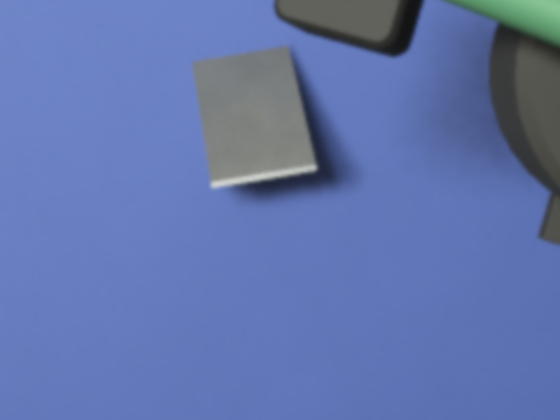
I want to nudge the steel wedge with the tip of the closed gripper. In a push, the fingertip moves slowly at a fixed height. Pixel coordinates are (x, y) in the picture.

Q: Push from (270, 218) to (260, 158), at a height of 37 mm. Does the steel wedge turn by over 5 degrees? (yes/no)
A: no
